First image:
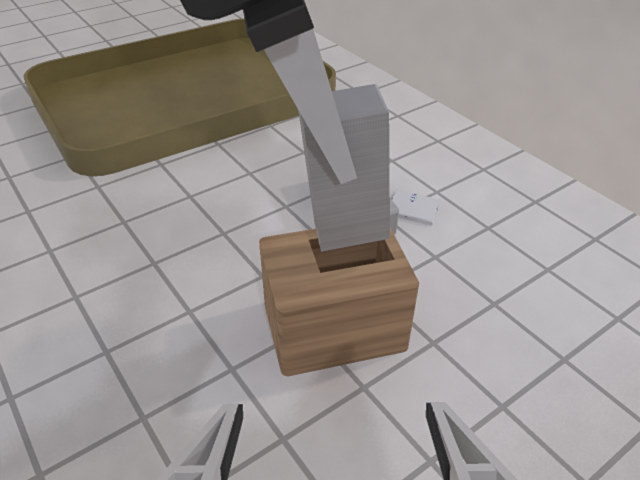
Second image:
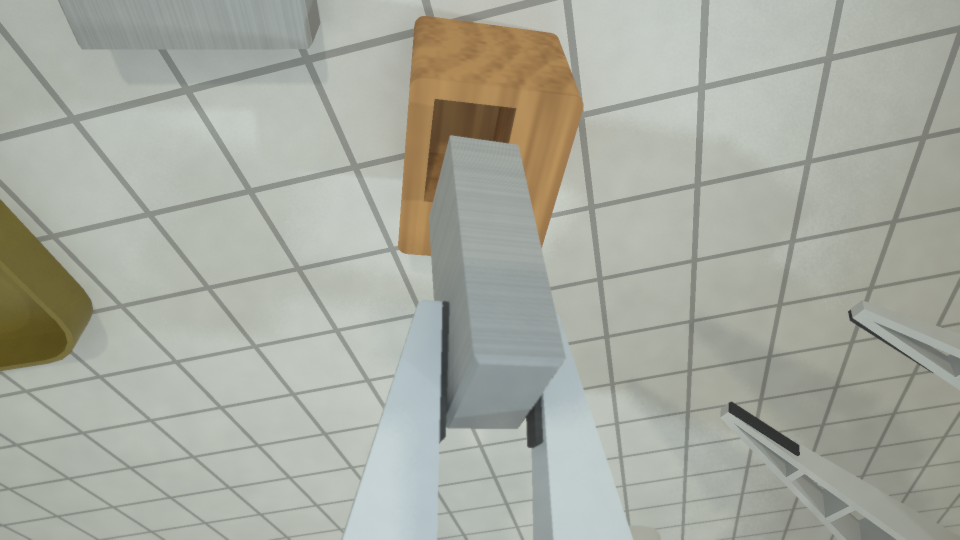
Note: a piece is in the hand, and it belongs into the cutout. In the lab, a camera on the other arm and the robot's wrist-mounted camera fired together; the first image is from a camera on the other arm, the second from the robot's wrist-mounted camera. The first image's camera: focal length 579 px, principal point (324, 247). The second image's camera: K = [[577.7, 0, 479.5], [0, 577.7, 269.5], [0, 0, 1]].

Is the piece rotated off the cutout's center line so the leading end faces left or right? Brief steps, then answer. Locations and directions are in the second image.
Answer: Leading end at (470, 180)
50 mm back along its center line: (491, 337)
If it were straight, that would be at (480, 319)
The difference has a component of 10.0 px right
At about 4.74 px/mm, that's 10.0 / 4.74 = 2.1 mm
Its rear end leans asin(2.1 / 50) = 2° that way, so its leading end points left
So: left

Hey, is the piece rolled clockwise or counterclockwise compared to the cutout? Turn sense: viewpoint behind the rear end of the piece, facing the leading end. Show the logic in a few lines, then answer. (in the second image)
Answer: Across its leading end, its midline runs from (442, 177) to (497, 183)
Matched to the cutout, that would run from (442, 179) to (498, 182)
So it's rolled about 5° clockwise
So: clockwise

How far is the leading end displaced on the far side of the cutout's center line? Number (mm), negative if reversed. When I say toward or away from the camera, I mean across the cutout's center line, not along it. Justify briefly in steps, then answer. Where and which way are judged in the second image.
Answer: The second image: leading end at (470, 180), cutout at (467, 157)
The first image: leading end at (351, 232), cutout at (350, 249)
Let g be the gap along the axis, d the offset away from the second image's camera, and s the offset to the right in the second image
s ≈ 0.5 mm
In the second image it looks 6.1 mm out along the axis: 0.54 g + 0.84 d = 6.1
In the first image it looks 7.5 mm out along the axis: 0.74 g - 0.34 d - 0.59 s = 7.5
Solving: g = 10.7 mm, d = 0.4 mm
So: 0.4

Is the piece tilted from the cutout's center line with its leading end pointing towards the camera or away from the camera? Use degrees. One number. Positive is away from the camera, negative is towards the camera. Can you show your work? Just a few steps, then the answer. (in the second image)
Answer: Leading end at (470, 180)
50 mm back along its center line: (491, 337)
If it were straight, that would be at (480, 319)
The difference has a component of 19.9 px away from the camera
At about 3.1 px/mm, that's 19.9 / 3.1 = 6.4 mm
Its rear end leans asin(6.4 / 50) = 7° that way, so its leading end points towards the camera
So: -7

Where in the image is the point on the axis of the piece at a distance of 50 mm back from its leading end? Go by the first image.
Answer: (344, 137)

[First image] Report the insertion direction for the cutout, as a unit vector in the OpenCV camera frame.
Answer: [-0.01, 0.74, 0.67]

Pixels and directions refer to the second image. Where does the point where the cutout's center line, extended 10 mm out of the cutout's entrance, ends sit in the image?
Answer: (468, 177)

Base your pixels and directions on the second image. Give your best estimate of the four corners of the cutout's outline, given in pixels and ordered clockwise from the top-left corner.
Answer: (434, 98), (516, 108), (495, 207), (423, 201)

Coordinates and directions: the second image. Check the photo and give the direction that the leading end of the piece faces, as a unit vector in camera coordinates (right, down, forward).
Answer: [-0.10, -0.77, 0.63]

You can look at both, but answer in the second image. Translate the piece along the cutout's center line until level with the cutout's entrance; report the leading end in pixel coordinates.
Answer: (469, 158)

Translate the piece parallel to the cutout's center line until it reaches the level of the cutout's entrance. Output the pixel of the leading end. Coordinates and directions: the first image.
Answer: (350, 250)

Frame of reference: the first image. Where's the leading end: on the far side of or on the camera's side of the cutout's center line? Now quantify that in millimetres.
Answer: camera's side, 0.6 mm

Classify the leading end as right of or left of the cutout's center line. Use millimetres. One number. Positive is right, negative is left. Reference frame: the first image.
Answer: -0.1
